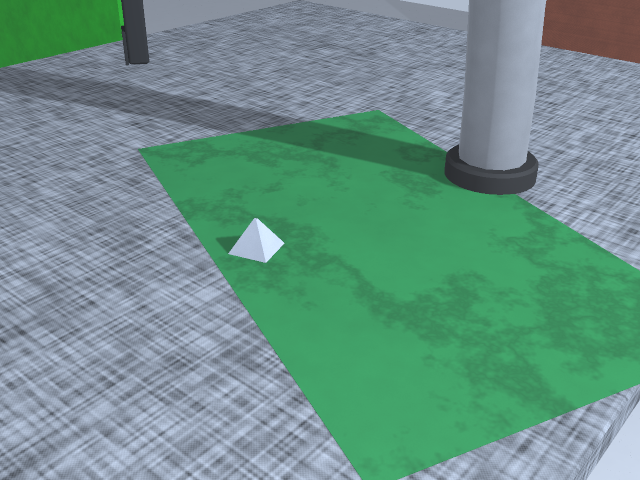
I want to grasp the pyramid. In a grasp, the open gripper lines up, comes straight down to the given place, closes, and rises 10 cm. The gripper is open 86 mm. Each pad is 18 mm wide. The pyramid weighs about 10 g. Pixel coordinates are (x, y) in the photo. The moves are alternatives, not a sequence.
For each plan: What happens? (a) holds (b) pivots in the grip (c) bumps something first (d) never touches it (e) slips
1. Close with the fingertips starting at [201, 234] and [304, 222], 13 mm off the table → e
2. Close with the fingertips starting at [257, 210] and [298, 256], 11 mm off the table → e
